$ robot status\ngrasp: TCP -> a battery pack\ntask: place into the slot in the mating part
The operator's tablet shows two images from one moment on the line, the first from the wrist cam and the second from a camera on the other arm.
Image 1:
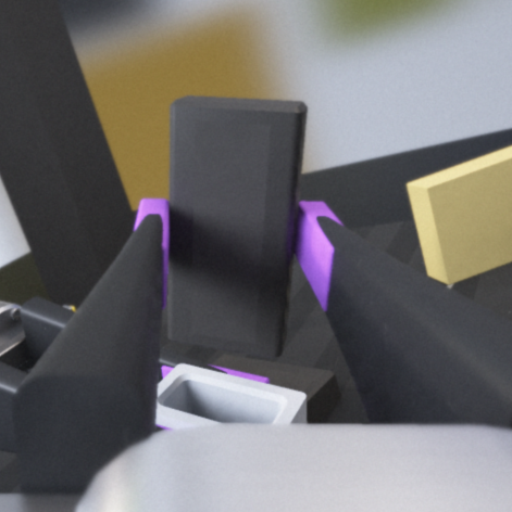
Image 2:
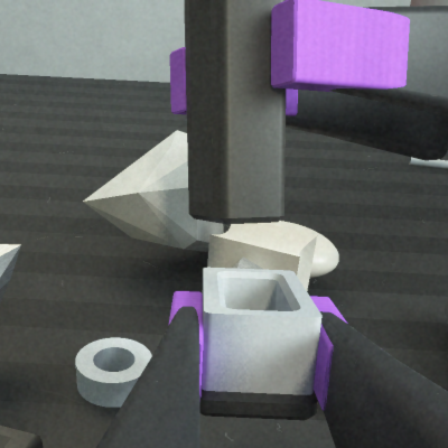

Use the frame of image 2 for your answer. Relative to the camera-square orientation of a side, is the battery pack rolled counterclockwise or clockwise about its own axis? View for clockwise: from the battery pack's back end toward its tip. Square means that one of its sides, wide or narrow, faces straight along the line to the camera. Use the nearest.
Counterclockwise
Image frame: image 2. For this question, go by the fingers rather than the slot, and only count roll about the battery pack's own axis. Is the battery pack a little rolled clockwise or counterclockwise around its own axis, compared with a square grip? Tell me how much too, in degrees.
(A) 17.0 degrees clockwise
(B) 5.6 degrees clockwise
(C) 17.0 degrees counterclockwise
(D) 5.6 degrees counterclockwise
A
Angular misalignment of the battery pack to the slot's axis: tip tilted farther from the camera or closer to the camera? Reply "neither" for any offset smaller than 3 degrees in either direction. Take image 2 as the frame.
Closer
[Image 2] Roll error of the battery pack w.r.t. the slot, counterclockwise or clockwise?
Counterclockwise
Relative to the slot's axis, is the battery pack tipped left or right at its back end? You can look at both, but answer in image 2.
Left
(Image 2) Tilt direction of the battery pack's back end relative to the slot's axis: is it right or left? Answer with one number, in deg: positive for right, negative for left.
-4.0
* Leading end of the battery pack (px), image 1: (227, 340)
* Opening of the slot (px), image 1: (221, 400)
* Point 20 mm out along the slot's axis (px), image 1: (216, 347)
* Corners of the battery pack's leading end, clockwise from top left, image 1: (183, 323), (282, 338), (276, 359), (171, 341)
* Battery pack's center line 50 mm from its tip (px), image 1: (234, 190)
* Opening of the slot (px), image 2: (254, 288)
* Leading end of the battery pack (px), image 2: (232, 220)
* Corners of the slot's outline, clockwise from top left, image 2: (222, 272), (277, 274), (295, 309), (227, 307)
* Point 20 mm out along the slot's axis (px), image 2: (260, 215)
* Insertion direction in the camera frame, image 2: [-0.03, 0.94, 0.34]
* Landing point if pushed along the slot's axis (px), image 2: (228, 287)
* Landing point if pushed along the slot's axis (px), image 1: (231, 388)
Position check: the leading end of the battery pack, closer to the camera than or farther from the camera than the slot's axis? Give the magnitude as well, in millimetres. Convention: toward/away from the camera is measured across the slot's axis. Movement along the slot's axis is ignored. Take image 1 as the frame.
Farther, 6.3 mm
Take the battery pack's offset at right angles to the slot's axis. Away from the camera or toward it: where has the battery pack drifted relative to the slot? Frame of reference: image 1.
Away from it
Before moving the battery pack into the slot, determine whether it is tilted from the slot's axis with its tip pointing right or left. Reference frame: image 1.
Left
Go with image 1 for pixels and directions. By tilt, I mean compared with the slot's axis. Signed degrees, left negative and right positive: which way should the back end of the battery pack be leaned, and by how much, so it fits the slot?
-6.6°
